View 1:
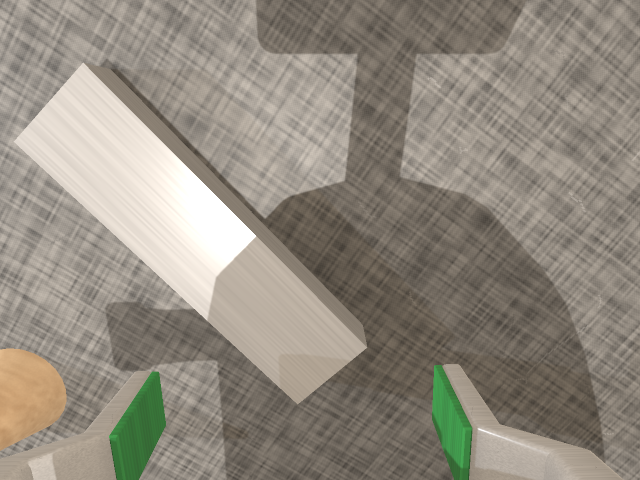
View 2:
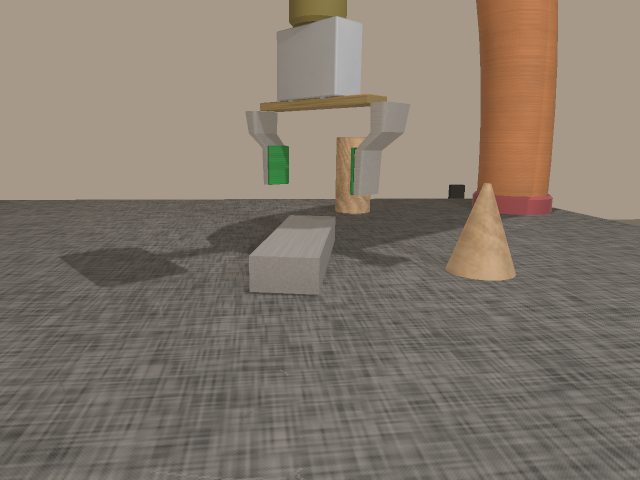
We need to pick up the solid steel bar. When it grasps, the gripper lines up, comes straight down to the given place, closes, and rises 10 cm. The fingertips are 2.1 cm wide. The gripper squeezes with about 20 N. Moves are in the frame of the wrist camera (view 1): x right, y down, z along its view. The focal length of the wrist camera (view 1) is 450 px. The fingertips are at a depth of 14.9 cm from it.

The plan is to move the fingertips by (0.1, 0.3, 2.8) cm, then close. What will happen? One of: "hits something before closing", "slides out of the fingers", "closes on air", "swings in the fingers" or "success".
slides out of the fingers
